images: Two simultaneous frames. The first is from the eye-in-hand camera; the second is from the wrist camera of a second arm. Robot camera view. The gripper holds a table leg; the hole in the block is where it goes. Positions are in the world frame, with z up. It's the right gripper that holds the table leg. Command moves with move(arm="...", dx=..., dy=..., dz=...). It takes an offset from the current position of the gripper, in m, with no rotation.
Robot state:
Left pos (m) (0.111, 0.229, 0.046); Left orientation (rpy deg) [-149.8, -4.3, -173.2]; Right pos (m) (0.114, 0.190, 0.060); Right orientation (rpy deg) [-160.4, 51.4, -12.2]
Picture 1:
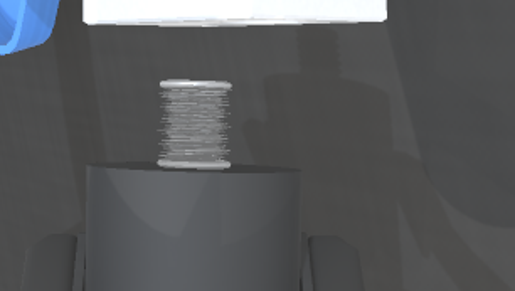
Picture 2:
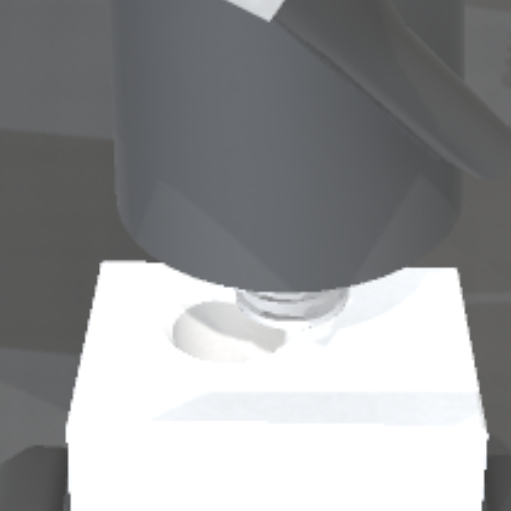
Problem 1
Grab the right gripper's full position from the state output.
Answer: (0.114, 0.190, 0.060)
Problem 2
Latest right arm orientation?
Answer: [-160.4, 51.4, -12.2]
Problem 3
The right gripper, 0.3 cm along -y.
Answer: move(arm="right", dx=0.000, dy=-0.003, dz=0.000)
